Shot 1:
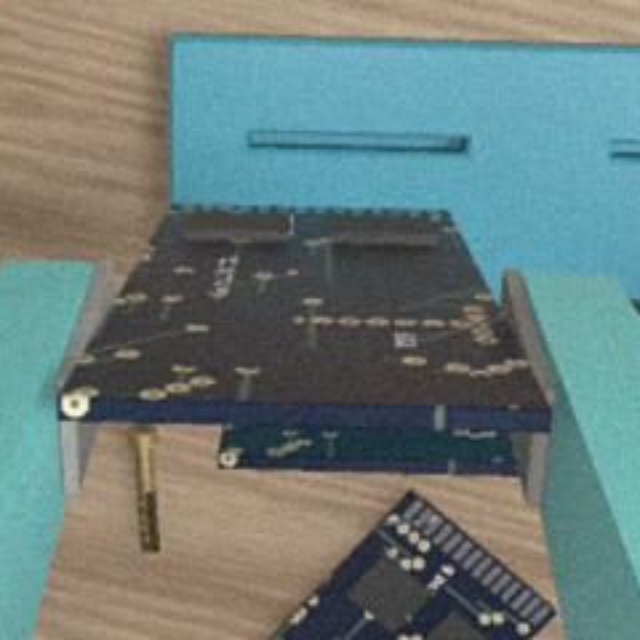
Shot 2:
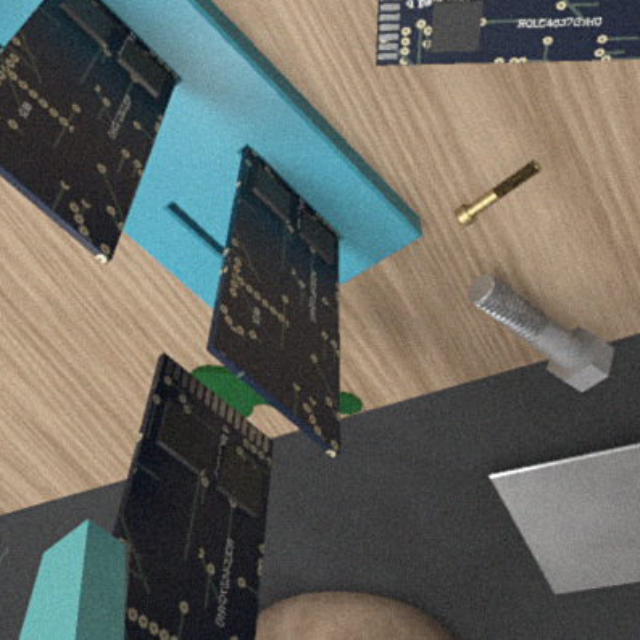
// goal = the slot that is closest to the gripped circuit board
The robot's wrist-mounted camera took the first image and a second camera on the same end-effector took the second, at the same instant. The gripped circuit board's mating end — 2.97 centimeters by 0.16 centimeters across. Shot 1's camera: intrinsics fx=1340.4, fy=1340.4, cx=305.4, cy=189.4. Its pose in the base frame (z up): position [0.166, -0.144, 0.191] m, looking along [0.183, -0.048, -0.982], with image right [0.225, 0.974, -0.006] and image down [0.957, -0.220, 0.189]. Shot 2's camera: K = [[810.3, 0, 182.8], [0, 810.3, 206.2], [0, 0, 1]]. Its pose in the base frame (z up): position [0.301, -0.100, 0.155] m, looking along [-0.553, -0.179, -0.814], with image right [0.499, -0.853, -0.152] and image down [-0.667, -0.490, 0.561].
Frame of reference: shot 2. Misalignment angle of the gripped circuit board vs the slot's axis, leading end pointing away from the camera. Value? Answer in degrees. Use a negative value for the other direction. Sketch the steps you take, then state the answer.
If it were straight, the gripped circuit board would be seen about 48° from end-on
It's seen about 49° from end-on
Its rear end leans 49 - 48 = 1° away from the camera, so its leading end points towards the camera
=> -1

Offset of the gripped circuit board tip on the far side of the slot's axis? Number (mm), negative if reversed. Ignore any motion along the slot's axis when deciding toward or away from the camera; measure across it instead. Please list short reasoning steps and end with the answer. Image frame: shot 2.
Leading end at [218, 398], slot at [216, 248]
Gap along the axis ≈ 41.6 mm
Pushed straight in, it lands at [239, 262]
Its miss has a component of 10.5 px away from the camera
Scale that way ≈ 3.42 px/mm
Offset = 10.5 / 3.42 = 3.1 mm
=> 3.1
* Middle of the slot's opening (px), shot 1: [357, 144]
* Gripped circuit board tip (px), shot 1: [310, 213]
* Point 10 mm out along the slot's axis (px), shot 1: [359, 156]
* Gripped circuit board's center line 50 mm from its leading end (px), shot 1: [306, 344]
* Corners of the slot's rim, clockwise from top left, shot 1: [248, 133], [466, 139], [466, 154], [247, 148]
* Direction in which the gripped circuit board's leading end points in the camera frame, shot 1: [0.01, -0.17, 0.99]
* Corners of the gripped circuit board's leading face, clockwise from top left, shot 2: [158, 355], [164, 351], [273, 440], [267, 443]
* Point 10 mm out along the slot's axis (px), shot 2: [211, 275]
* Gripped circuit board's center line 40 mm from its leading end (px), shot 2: [183, 603]
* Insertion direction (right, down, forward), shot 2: [0.15, -0.56, 0.81]
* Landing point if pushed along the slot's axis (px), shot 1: [311, 151]
